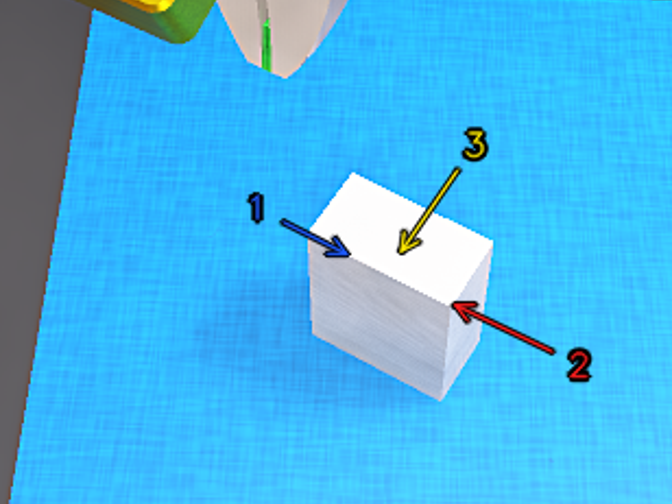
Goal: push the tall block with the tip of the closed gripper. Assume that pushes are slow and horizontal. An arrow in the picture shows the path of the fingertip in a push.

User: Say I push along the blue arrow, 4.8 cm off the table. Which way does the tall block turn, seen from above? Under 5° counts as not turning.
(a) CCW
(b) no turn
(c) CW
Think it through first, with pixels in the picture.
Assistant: The push goes from (283, 222) to (346, 254).
In the picture, it goes mostly right.
The center of mass is at (397, 290). Projected to the push's height, it's at (398, 279).
The push's line passes through the center of mass.
Pushing right, through the center of mass, slides it with almost no turn.
Answer: b
